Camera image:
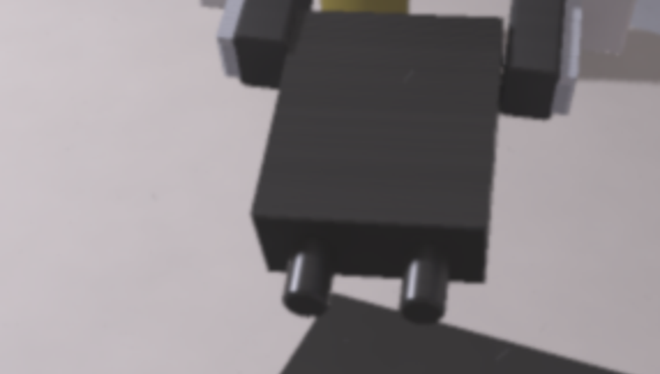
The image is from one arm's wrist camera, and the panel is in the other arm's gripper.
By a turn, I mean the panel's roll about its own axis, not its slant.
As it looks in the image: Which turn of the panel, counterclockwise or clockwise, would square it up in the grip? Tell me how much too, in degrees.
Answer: Clockwise, 4°
